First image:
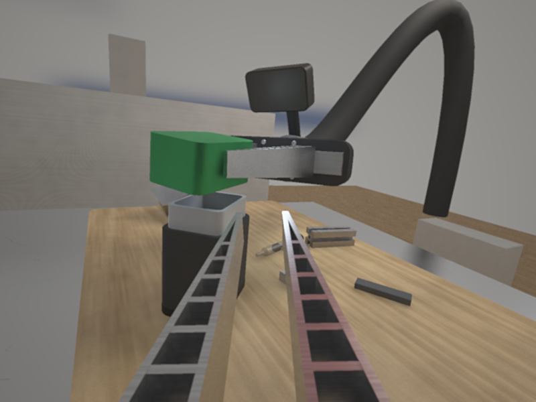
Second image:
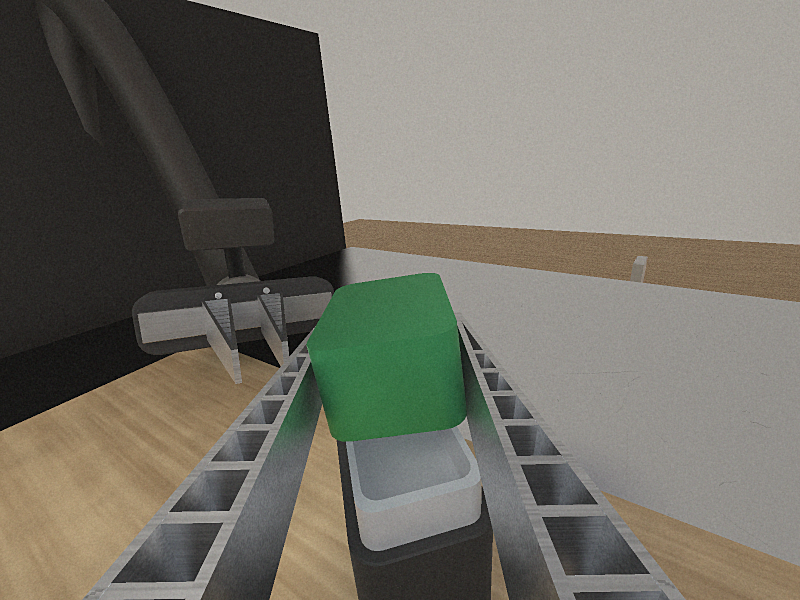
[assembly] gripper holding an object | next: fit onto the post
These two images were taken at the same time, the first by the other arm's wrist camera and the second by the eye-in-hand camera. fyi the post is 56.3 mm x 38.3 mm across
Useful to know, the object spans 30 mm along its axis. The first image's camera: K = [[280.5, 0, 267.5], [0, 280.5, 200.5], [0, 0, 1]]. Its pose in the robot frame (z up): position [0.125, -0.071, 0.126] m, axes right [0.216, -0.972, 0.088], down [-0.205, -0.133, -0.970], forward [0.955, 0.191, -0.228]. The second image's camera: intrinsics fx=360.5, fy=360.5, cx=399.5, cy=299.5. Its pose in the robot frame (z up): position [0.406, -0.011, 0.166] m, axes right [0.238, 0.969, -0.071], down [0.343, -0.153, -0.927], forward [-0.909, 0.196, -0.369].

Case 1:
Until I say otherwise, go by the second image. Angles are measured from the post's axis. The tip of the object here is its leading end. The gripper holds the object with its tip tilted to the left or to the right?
The tip is tilted to the right.
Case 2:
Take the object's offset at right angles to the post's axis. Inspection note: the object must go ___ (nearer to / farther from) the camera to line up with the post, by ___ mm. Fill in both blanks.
Nearer to, 10 mm
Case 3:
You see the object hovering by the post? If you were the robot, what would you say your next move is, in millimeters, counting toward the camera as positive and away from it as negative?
+10 mm
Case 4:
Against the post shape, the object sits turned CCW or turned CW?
CW
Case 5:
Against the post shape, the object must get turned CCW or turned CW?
CCW
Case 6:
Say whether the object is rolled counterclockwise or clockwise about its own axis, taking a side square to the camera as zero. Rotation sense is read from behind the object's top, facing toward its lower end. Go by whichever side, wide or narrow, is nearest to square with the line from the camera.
Clockwise
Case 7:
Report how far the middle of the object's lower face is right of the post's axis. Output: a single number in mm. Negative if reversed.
1
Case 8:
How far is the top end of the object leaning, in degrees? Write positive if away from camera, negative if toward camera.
+3°
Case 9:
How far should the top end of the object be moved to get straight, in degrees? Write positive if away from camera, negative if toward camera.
-3°
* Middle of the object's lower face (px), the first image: (202, 180)
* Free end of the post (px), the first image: (211, 199)
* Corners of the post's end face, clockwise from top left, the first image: (164, 204), (203, 189), (248, 195), (221, 212)
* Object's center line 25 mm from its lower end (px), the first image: (205, 143)
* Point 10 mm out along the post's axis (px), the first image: (211, 185)
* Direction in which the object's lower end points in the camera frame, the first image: [-0.15, 0.94, 0.30]
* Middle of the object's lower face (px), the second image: (398, 379)
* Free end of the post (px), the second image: (400, 430)
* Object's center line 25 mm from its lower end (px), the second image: (386, 315)
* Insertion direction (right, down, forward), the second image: [0.07, 0.93, 0.37]
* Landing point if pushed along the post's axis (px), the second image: (401, 411)
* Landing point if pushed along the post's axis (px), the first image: (202, 201)
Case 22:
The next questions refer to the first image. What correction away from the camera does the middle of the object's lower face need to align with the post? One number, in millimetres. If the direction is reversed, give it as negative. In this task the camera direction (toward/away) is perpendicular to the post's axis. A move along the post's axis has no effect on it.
8
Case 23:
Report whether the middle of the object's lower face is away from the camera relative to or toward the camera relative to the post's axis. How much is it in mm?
Toward, 8 mm
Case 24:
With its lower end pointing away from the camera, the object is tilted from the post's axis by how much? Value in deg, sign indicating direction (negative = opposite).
5
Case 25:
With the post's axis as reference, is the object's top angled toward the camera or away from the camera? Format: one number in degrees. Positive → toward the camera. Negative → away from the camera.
5
